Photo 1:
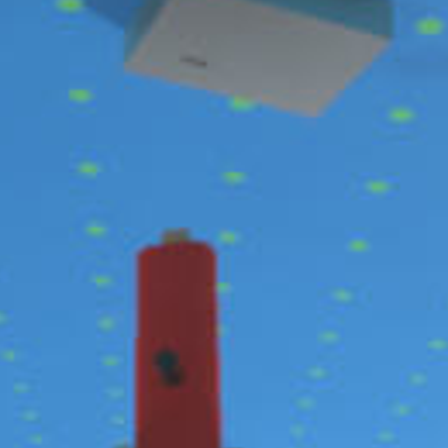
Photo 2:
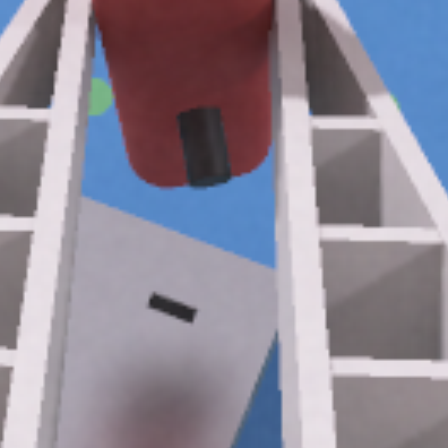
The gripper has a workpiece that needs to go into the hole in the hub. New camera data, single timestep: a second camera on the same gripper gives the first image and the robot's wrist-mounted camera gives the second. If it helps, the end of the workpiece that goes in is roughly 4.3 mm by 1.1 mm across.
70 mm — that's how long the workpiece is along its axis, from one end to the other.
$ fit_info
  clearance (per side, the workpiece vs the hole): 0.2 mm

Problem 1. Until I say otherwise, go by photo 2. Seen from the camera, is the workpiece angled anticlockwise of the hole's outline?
Yes

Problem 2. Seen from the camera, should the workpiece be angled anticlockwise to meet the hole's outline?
No

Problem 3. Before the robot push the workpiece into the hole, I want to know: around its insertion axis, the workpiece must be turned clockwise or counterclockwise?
Clockwise

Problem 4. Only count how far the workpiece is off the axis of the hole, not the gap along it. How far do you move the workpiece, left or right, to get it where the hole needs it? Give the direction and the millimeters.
1.0 mm left

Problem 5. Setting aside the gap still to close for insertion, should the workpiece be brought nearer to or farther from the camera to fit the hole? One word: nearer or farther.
nearer

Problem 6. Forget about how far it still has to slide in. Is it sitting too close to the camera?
No

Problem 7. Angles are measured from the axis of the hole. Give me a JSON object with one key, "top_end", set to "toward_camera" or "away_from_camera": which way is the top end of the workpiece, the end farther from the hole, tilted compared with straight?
{"top_end": "toward_camera"}

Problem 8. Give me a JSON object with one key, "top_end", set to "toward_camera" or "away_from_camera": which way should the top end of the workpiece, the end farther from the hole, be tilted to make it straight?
{"top_end": "away_from_camera"}

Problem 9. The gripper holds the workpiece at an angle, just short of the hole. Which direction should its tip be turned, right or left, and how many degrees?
Left, 3 degrees

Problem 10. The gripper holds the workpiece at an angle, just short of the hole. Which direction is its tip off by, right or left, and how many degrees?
Right, 3 degrees

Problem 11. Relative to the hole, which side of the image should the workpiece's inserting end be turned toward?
Left
